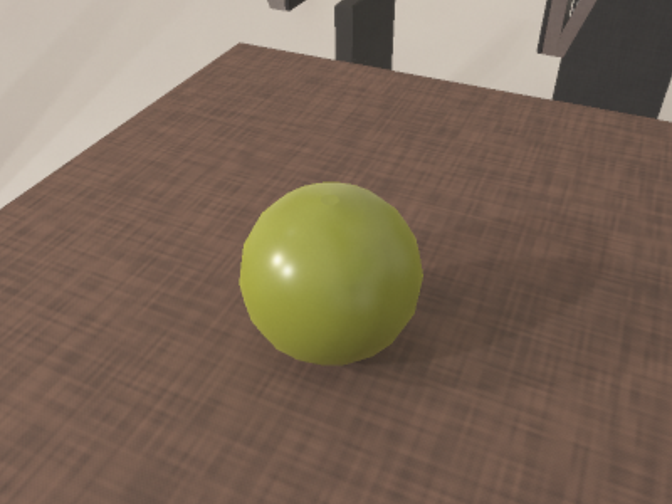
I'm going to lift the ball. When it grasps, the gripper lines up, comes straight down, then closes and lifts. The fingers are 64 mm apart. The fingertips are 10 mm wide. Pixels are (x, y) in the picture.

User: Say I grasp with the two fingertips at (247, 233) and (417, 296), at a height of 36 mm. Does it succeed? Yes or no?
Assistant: Yes
